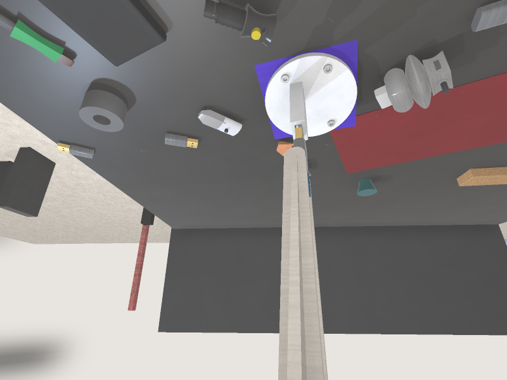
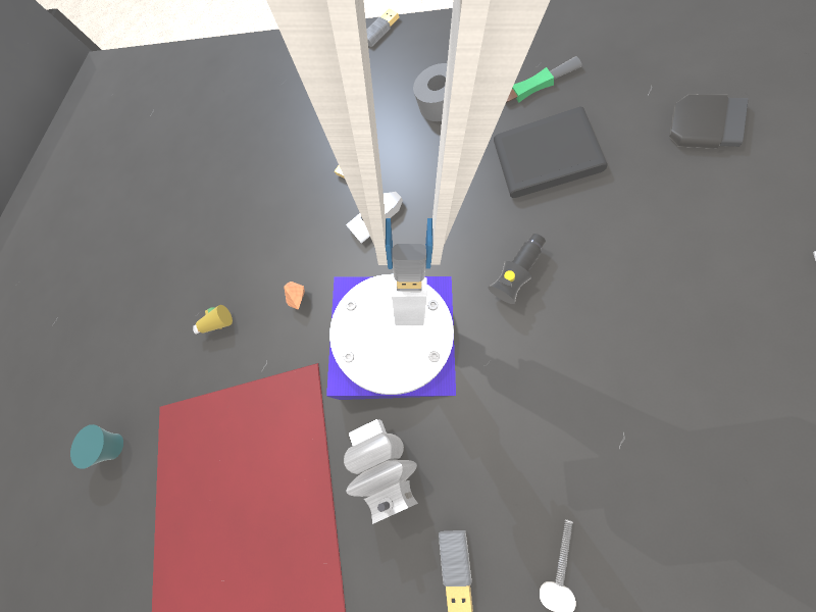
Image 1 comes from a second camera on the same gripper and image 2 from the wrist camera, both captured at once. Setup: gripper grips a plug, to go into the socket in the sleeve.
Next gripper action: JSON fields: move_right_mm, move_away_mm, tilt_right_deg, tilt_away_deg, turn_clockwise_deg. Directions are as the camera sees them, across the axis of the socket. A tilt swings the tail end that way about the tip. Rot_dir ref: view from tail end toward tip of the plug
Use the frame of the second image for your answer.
{"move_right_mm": 0.0, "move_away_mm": 0.0, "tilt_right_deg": 0, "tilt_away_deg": 0, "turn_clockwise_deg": 0}
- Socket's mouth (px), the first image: (299, 131)
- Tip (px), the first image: (299, 134)
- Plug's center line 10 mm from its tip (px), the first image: (299, 143)
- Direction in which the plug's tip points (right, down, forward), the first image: [0.08, -0.78, 0.62]
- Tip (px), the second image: (409, 284)
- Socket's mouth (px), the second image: (409, 286)
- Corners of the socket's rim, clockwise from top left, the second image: (396, 281), (421, 281), (421, 291), (396, 291)
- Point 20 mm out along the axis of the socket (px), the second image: (409, 270)
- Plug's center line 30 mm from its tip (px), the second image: (409, 257)
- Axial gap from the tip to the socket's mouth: 2.7 mm
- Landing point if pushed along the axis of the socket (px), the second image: (409, 286)
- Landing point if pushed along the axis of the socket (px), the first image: (299, 131)
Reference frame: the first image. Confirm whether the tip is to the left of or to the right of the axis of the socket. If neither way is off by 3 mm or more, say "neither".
neither
